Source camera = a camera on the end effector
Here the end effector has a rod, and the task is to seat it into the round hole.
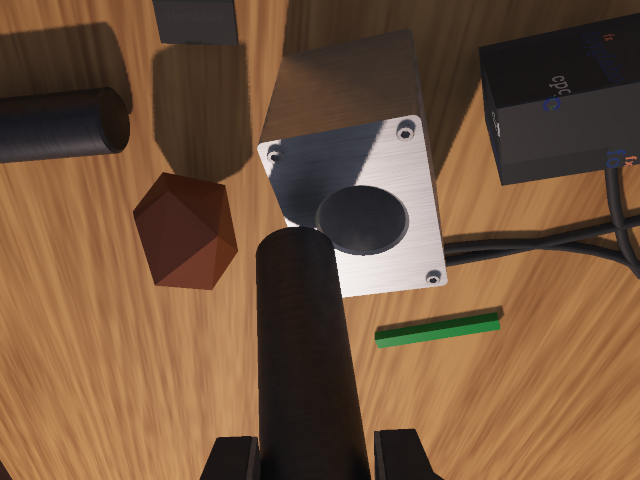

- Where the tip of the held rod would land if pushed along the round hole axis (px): (298, 230)
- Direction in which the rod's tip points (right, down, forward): [-0.09, -0.69, 0.72]
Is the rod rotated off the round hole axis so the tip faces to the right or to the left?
Left
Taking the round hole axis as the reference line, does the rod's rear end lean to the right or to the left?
Right
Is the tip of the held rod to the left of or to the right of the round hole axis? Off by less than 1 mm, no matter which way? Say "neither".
Left
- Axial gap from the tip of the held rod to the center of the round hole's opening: 12 mm
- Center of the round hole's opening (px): (362, 222)
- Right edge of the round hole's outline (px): (405, 226)
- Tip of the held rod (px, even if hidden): (295, 252)
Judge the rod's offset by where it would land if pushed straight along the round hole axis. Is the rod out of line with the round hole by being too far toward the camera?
No
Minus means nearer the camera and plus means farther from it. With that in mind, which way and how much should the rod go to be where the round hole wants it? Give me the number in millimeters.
-7 mm
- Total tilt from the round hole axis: 10°
